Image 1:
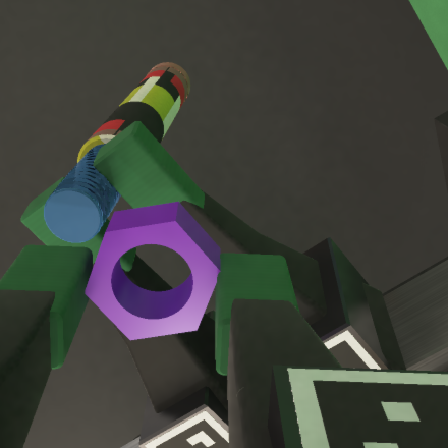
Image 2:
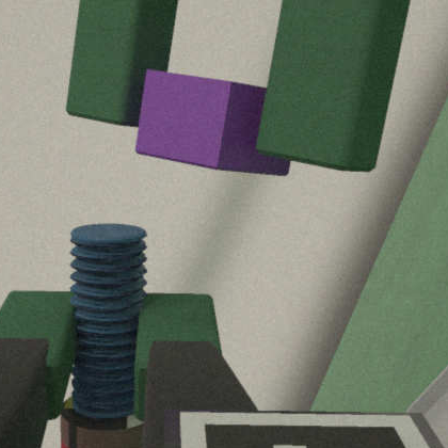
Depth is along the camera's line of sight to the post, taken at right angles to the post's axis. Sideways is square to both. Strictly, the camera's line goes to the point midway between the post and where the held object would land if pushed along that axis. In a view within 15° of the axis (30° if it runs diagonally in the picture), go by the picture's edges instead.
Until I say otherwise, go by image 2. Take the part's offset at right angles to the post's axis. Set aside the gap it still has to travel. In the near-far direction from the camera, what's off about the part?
It's too near the camera.

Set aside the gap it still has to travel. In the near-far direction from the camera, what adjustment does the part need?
Move it farther from the camera.

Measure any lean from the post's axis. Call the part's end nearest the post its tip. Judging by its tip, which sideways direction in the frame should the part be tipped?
Right

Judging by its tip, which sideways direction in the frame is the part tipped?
Left

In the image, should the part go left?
Yes
